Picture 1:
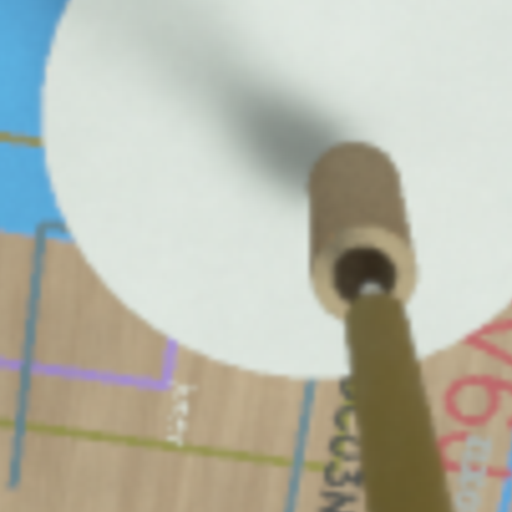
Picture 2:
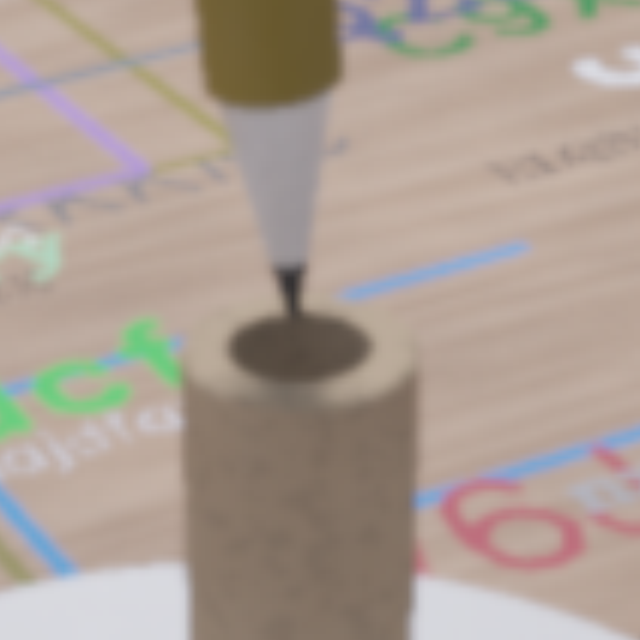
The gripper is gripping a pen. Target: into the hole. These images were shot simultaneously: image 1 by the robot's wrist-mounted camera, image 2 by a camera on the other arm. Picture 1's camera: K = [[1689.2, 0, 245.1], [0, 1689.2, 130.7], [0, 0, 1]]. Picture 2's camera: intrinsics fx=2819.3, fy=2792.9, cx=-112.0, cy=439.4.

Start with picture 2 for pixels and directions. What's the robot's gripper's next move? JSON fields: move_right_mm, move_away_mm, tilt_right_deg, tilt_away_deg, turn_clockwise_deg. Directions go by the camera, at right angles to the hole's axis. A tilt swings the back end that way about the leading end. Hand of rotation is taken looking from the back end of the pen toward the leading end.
{"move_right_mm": 0.4, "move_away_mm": -0.6, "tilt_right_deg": 4, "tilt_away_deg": 2, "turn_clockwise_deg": 0}
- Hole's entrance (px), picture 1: [364, 276]
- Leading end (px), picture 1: [368, 282]
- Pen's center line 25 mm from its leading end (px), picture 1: [378, 336]
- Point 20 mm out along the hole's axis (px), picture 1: [369, 327]
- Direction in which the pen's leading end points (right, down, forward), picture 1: [0.02, -0.22, 0.97]
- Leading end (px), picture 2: [293, 313]
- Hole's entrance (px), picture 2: [298, 346]
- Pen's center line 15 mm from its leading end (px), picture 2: [277, 131]
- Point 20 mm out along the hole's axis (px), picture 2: [297, 97]
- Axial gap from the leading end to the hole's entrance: 2 mm
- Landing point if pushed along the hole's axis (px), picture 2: [293, 343]
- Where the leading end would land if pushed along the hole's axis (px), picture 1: [368, 276]
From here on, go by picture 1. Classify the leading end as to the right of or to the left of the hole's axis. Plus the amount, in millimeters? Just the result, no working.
1 mm right
